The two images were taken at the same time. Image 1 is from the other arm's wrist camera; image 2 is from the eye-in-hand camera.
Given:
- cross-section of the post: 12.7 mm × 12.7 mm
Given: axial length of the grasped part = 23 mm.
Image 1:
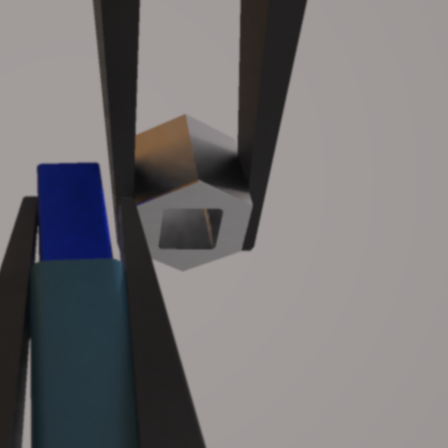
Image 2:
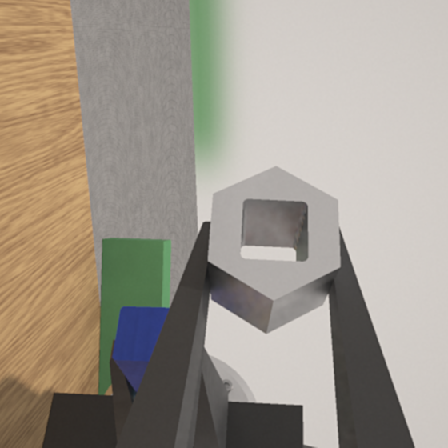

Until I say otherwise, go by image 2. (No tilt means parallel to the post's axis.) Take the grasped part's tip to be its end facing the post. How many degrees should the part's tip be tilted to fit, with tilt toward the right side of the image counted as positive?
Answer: 2°
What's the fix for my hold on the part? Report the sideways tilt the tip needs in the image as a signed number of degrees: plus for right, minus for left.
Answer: 2°
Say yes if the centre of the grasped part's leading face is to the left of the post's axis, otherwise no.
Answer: no
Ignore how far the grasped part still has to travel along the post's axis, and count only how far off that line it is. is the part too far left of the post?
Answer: no
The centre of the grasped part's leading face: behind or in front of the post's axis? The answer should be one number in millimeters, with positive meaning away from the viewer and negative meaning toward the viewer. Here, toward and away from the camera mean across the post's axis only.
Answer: +7
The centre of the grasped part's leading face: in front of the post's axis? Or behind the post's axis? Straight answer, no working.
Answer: behind
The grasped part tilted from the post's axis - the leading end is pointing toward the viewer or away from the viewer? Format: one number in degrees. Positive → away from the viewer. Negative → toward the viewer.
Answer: +6
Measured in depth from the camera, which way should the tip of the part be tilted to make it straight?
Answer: Toward the camera
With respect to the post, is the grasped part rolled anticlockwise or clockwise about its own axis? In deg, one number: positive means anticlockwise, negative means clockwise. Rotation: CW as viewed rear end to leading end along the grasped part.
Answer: 0
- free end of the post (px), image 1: [68, 187]
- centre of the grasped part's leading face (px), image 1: [190, 229]
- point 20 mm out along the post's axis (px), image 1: [63, 134]
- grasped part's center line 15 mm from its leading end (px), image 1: [182, 184]
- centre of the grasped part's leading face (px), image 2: [267, 272]
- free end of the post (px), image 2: [144, 333]
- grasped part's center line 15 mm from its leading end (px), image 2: [272, 246]
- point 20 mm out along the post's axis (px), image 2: [126, 296]
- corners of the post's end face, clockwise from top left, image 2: [120, 306], [175, 307], [169, 361], [111, 360]
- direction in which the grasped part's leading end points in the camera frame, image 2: [-0.03, 0.45, 0.89]
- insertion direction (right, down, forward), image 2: [0.02, 0.53, 0.85]
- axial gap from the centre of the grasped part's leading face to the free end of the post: 3 mm
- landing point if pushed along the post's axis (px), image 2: [267, 277]
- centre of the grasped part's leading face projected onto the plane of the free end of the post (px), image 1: [192, 237]
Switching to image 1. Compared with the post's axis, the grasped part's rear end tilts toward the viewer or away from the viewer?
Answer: toward
